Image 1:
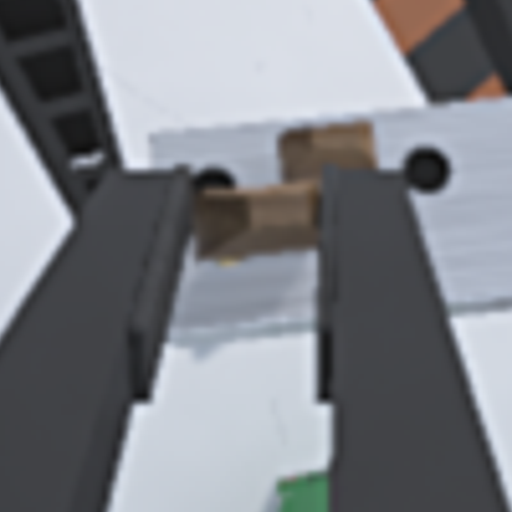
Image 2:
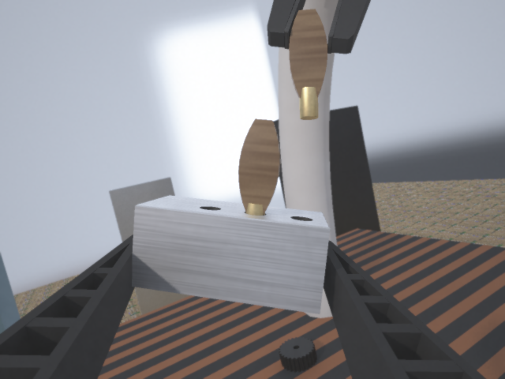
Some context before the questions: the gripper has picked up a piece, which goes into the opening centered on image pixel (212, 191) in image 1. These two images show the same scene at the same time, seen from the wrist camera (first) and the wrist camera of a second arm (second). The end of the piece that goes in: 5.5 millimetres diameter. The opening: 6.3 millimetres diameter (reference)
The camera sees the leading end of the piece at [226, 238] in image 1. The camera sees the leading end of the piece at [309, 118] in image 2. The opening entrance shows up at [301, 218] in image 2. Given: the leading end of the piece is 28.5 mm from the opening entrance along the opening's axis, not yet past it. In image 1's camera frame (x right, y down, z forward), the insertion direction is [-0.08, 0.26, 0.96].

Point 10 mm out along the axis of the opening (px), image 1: [212, 176]
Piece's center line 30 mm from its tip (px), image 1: [276, 210]
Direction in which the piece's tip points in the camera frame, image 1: [-0.22, 0.19, 0.96]
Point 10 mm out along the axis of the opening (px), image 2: [305, 182]
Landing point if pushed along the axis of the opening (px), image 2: [298, 212]
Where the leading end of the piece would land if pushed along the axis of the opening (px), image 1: [226, 273]

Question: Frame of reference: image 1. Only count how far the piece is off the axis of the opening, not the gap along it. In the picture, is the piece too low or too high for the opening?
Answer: It's too low in the picture.

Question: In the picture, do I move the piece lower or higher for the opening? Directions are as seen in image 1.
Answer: Move it higher in the picture.

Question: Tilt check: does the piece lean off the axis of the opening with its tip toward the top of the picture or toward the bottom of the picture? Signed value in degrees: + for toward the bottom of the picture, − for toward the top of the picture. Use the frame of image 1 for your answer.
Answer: -3.7

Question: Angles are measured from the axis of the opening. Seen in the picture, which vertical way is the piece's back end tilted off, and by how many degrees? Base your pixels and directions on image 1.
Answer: Down, 3.7°

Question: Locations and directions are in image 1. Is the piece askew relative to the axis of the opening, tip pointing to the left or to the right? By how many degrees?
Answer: Left, 7.7 degrees

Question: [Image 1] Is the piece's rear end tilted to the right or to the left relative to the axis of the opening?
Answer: Right

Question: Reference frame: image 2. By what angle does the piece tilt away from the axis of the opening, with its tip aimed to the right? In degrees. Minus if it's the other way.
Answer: +7.4

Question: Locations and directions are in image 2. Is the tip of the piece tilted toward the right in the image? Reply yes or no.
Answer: yes
